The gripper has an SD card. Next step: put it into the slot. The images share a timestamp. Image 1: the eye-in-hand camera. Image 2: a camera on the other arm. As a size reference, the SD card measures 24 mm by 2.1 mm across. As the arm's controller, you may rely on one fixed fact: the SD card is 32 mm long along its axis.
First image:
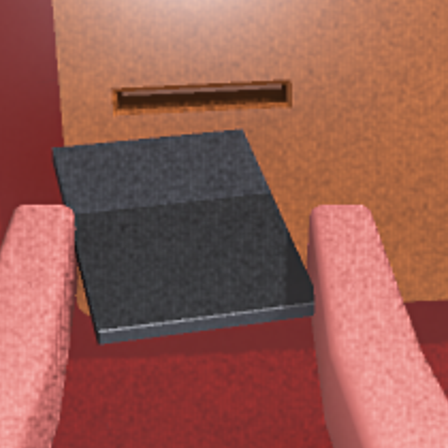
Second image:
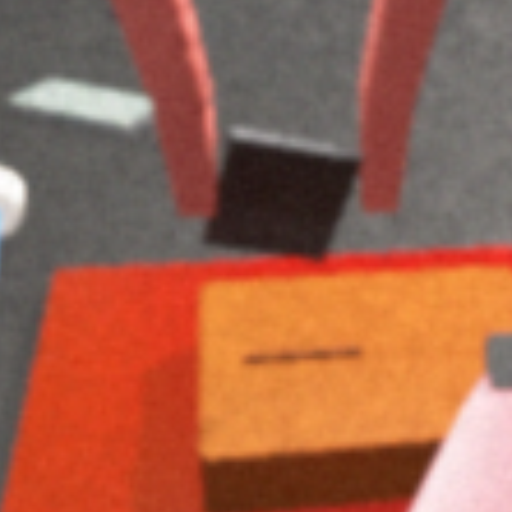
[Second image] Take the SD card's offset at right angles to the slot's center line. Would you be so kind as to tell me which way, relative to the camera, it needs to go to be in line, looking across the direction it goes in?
Away from the camera
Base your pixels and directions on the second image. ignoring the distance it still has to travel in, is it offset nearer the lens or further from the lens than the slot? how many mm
nearer the lens, 1 mm
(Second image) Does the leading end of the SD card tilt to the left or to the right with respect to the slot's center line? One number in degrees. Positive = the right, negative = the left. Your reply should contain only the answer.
-13
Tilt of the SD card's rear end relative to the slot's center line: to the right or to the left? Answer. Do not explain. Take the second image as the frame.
right
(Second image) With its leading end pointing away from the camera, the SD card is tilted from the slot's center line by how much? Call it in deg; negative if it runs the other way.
25
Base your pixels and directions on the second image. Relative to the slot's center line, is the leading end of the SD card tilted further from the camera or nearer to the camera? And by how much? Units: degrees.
further, 25°
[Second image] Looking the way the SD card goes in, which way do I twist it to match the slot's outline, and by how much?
Counterclockwise, 3°
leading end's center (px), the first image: [148, 144]
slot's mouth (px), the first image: [202, 97]
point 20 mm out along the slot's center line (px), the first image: [203, 125]
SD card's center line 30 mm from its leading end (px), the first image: [206, 310]
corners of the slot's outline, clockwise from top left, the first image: [116, 92], [287, 84], [287, 102], [117, 111]
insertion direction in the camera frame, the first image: [0.00, -0.28, 0.96]
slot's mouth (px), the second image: [302, 355]
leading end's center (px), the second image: [263, 250]
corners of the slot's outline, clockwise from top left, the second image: [241, 356], [360, 347], [361, 354], [241, 363]
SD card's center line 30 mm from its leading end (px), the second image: [296, 151]
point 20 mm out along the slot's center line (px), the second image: [299, 271]
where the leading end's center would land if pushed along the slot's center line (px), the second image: [268, 360]
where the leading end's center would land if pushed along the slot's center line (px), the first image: [154, 106]
